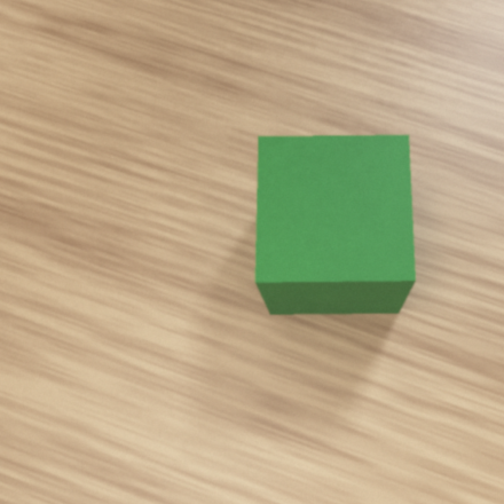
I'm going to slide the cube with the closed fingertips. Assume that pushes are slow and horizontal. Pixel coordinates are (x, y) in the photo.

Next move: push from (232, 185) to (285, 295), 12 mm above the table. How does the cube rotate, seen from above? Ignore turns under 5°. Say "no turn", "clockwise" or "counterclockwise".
counterclockwise
